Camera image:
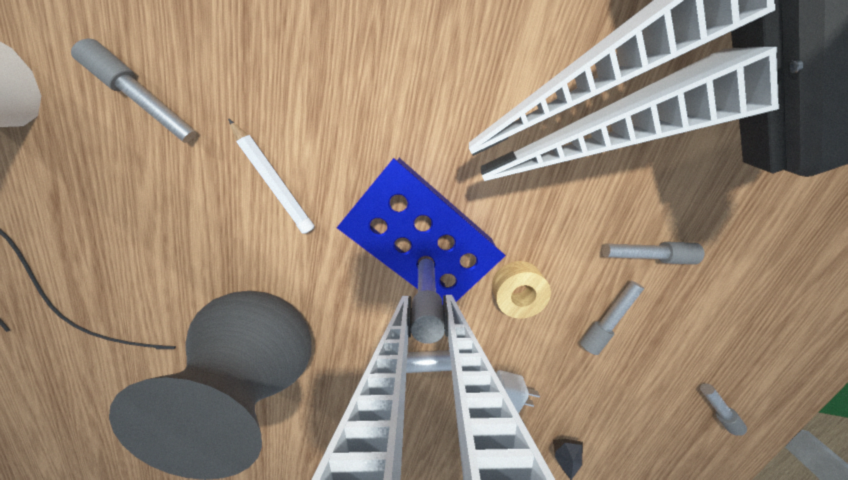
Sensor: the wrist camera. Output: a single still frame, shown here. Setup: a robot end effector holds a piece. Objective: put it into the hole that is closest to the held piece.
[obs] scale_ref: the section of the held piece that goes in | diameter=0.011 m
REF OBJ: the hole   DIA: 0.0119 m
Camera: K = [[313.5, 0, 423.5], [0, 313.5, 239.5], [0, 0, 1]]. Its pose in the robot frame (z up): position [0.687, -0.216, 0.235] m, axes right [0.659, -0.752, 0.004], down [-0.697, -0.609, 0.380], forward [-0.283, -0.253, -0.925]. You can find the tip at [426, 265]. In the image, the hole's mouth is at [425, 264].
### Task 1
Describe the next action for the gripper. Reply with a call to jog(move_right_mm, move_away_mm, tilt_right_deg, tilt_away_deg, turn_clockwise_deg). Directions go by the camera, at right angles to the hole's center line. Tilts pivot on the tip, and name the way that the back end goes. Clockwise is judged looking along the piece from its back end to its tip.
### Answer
jog(-0.4, 0.1, 0, 0, 0)

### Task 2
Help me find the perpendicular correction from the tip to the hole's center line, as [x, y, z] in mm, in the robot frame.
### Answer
[-0.3, 0.2, 0.0]

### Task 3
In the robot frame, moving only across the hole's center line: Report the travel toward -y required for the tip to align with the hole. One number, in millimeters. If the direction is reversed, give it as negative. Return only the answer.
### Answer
-0.2

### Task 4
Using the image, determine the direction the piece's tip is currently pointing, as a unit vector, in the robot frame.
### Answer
[0.00, 0.00, -1.00]

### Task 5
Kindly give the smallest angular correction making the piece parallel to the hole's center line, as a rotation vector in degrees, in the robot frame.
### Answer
[0, 0, 0]

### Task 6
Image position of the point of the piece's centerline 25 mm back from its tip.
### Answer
[426, 283]

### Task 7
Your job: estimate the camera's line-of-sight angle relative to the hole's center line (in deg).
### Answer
27°

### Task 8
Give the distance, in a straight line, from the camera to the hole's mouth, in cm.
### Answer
22.7 cm

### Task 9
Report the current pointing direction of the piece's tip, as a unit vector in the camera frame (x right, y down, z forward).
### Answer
[0.00, -0.38, 0.93]

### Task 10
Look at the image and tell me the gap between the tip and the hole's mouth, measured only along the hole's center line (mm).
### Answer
2.3 mm

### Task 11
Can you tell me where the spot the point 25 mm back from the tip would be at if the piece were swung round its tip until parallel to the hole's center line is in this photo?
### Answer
[426, 283]

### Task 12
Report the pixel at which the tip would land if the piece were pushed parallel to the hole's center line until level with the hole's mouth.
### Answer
[426, 264]

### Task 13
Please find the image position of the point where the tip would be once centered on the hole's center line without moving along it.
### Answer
[425, 265]

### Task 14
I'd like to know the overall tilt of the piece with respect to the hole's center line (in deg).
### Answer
0°
